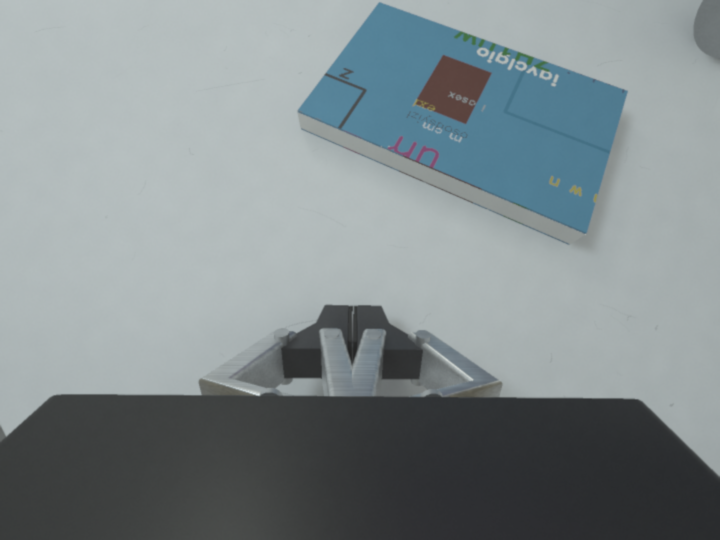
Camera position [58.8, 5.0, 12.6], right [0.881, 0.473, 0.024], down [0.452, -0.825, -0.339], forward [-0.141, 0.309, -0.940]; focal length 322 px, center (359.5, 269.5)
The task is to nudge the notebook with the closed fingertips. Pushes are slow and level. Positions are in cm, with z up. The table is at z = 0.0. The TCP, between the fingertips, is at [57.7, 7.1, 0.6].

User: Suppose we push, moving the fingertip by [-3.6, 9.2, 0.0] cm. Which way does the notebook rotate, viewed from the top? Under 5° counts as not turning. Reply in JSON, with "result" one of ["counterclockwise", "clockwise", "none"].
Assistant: {"result": "clockwise"}

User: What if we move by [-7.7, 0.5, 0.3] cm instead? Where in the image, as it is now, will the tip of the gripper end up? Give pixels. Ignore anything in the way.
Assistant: [192, 215]

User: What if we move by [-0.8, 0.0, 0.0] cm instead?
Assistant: [335, 308]

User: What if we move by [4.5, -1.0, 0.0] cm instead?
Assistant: [452, 405]

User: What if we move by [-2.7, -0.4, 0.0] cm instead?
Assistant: [286, 295]

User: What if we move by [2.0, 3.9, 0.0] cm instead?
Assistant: [443, 258]
